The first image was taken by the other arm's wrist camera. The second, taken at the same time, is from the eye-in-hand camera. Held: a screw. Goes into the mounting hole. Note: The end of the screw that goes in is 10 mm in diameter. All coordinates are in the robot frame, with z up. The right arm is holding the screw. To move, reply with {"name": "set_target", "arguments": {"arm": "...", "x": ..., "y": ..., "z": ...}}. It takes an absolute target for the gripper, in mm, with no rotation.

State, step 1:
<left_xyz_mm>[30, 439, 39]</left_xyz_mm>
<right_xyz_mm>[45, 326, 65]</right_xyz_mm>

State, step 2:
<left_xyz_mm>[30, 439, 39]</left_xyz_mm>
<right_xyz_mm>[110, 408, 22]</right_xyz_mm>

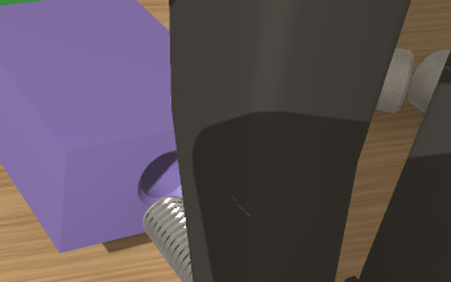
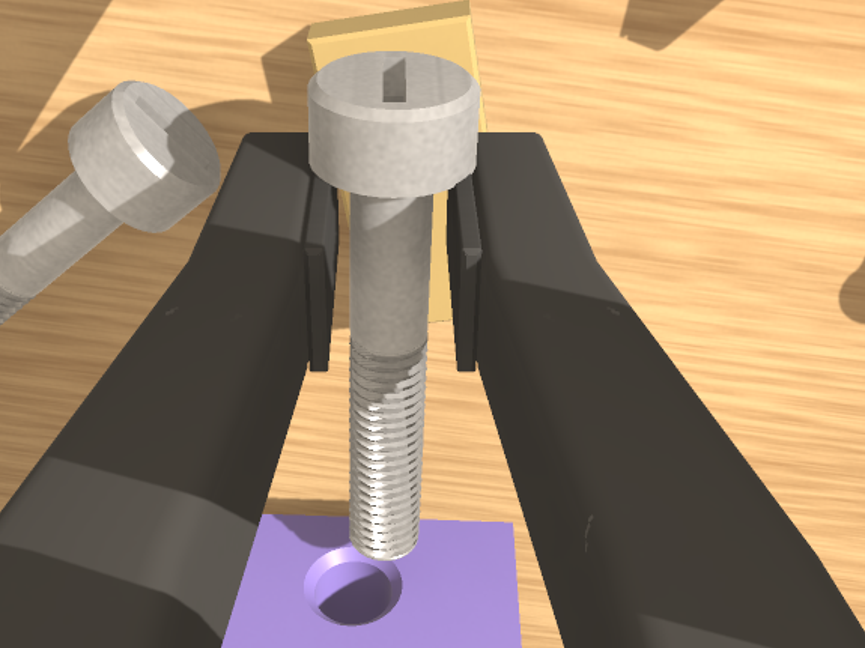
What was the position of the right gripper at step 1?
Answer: [45, 326, 65]

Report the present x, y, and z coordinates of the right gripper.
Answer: [110, 408, 22]
